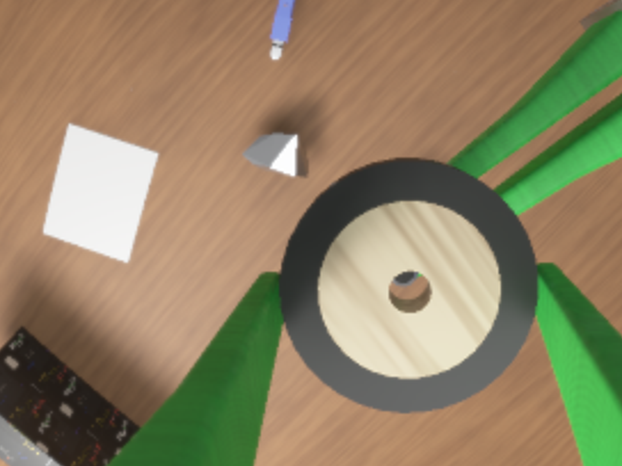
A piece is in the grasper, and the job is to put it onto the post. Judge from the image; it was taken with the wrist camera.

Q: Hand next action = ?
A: Shift the piece 0.9 mm to the left and 1.4 mm toward the top of the picture. Then slide it straight on.
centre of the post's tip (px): (403, 272)
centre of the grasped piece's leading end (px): (407, 279)
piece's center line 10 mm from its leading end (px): (409, 291)
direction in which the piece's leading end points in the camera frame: [-0.03, -0.24, 0.97]
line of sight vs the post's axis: 11°
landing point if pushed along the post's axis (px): (407, 278)
